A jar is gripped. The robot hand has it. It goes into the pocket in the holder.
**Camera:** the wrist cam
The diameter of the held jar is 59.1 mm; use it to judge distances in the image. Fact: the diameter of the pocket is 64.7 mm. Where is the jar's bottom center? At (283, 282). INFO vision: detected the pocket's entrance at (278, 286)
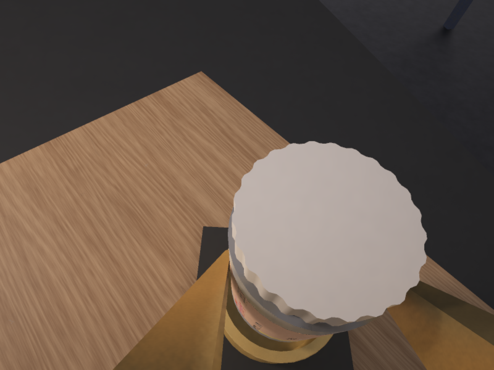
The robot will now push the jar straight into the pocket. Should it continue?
Not yet. Swing the jar's upper end 2° right, pivoting on its bottom. Then slide it straight in.
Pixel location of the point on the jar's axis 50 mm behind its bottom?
(301, 256)
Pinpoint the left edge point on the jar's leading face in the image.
(234, 282)
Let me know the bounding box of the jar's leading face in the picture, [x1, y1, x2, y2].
[235, 236, 332, 337]
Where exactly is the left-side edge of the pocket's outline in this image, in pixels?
(222, 285)
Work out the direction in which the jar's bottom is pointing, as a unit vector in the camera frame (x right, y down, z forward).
[-0.03, 0.52, 0.85]
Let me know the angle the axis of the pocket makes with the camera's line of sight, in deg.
16°
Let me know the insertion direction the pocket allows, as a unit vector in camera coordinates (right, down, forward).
[-0.07, 0.54, 0.84]
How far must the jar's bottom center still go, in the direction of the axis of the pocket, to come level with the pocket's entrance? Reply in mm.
6.0 mm
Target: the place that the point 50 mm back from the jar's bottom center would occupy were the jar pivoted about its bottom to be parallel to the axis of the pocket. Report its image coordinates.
(305, 252)
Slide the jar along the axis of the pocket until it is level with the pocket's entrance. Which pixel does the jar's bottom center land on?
(281, 285)
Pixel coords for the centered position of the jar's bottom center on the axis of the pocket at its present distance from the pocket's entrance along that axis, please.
(280, 284)
